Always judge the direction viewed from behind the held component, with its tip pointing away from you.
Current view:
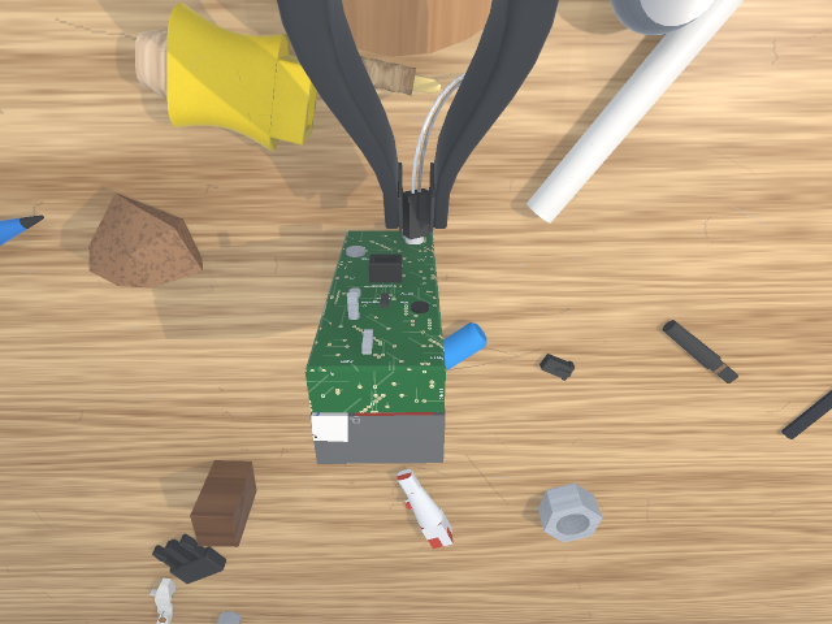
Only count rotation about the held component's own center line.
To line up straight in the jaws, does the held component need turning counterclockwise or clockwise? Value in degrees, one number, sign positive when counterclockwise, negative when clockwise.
-29.8

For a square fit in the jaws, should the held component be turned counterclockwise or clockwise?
Clockwise
